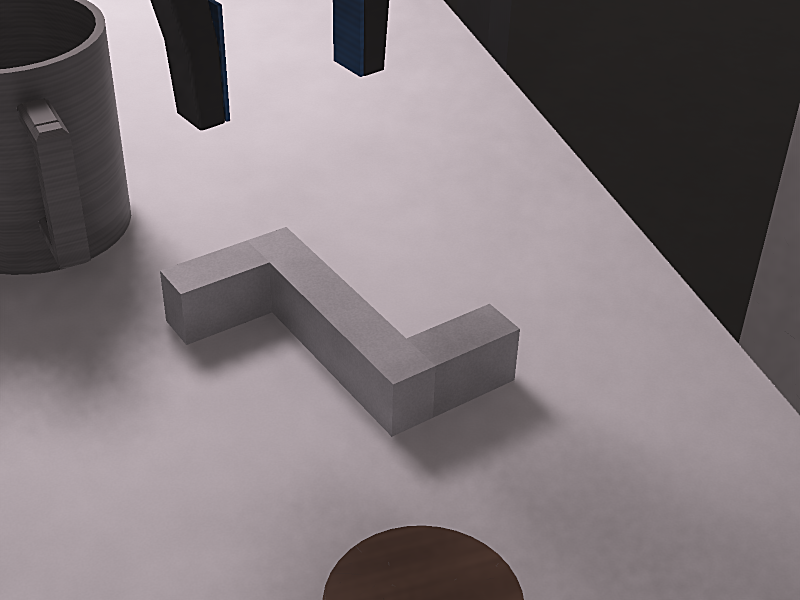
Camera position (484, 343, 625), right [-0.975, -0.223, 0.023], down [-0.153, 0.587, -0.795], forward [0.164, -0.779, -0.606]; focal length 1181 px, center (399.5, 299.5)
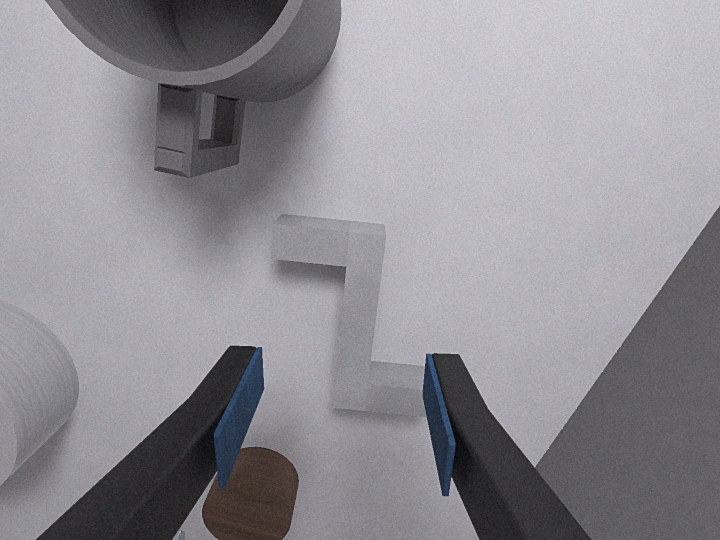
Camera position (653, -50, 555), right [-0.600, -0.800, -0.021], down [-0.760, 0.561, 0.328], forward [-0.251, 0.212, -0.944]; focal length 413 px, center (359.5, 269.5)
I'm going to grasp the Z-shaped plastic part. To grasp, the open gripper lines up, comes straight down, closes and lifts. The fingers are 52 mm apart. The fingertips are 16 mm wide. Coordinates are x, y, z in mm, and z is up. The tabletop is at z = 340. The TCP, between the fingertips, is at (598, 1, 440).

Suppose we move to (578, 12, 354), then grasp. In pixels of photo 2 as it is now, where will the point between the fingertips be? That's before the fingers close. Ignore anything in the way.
(359, 319)

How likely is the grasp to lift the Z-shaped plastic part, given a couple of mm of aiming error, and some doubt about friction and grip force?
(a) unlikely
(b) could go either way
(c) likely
c

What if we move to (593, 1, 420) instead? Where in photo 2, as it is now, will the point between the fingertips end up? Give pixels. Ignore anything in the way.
(355, 351)

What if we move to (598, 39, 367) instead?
(291, 329)
